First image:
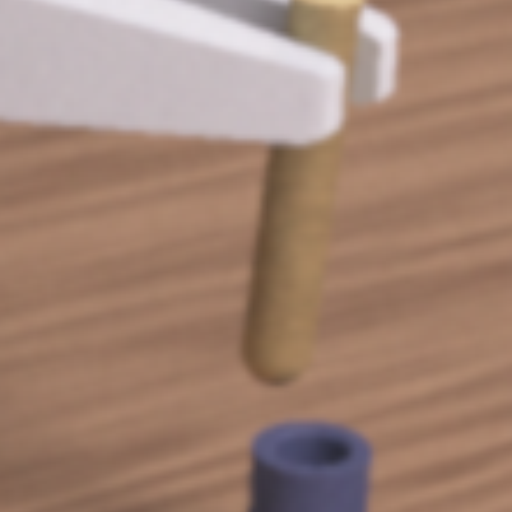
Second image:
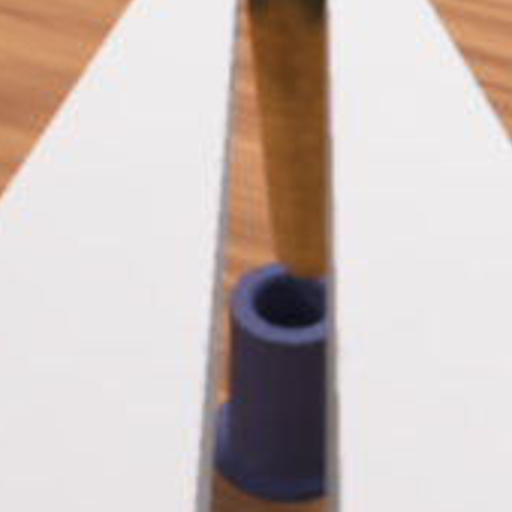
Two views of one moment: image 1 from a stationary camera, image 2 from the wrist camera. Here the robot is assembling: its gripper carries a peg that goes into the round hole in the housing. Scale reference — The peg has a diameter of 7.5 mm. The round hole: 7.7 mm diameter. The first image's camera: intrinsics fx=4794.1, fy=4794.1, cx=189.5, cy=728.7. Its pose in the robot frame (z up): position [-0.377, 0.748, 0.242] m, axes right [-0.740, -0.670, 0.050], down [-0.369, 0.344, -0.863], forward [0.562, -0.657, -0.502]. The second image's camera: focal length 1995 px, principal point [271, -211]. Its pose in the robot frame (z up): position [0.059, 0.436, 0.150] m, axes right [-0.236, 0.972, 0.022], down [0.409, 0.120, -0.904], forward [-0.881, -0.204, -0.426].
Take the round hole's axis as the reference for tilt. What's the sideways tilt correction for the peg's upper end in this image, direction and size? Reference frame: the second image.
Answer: Right, 6.5°

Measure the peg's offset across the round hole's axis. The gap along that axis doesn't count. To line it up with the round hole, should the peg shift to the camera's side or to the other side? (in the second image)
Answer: the other side

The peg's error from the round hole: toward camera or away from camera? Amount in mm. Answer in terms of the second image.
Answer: Toward camera, 4 mm.
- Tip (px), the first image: [272, 383]
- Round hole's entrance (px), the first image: [312, 447]
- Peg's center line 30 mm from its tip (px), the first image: [311, 105]
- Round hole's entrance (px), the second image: [291, 300]
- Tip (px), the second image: [313, 270]
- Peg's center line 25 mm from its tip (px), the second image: [291, 49]
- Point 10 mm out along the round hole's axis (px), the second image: [294, 219]
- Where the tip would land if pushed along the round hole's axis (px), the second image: [311, 328]
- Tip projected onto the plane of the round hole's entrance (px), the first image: [268, 444]

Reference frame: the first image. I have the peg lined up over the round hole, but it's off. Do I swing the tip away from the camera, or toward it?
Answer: Away from the camera.

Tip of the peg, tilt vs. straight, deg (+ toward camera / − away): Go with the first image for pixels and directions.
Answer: 5.2°
